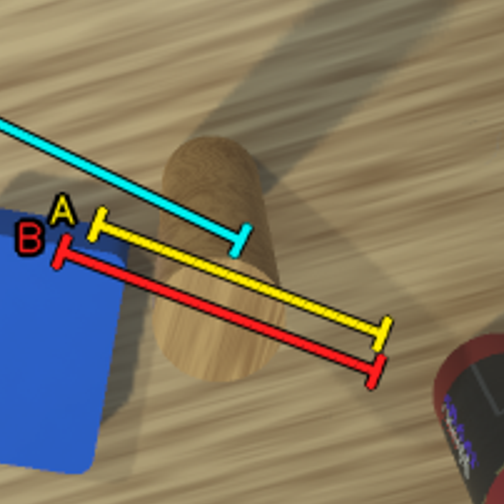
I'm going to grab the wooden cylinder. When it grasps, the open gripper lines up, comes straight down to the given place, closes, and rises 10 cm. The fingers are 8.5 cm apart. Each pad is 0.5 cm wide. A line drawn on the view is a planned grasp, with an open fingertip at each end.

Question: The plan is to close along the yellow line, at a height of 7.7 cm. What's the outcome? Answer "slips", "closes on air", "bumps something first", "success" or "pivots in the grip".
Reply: success
